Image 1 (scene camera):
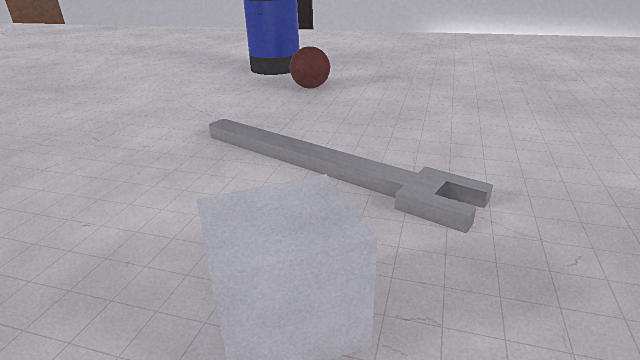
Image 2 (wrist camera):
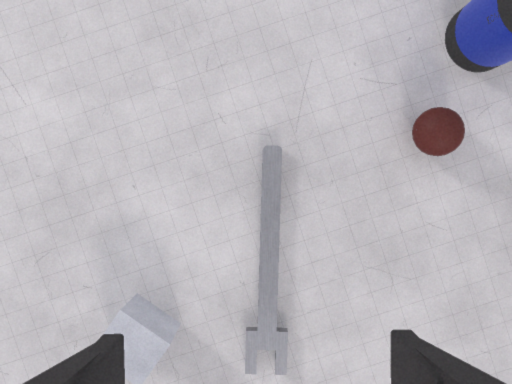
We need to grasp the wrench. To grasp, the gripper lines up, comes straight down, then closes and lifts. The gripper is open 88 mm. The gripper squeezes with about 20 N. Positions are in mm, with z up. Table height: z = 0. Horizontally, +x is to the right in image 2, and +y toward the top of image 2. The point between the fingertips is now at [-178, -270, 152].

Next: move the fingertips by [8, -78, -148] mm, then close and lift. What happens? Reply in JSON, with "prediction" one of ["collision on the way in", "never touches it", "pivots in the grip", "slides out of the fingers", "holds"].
{"prediction": "holds"}

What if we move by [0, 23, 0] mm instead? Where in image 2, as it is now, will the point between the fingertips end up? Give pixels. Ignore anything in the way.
[257, 291]
